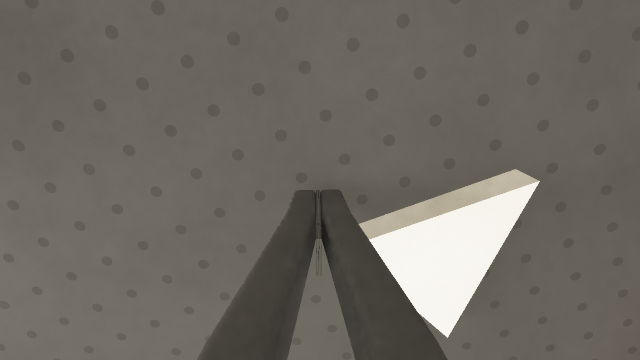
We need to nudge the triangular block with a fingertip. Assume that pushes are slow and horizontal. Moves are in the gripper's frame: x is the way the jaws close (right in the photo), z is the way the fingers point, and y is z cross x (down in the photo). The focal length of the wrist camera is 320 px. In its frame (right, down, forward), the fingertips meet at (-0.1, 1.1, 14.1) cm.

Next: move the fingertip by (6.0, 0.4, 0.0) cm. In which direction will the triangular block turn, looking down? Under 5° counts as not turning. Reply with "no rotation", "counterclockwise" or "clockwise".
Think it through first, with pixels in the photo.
The push goes from (318, 204) to (453, 210).
In the photo, it goes mostly right.
The center of mass is at (435, 250).
The push's line passes above the center of mass.
Pushing right, above the center of mass, turns it clockwise.
Answer: clockwise
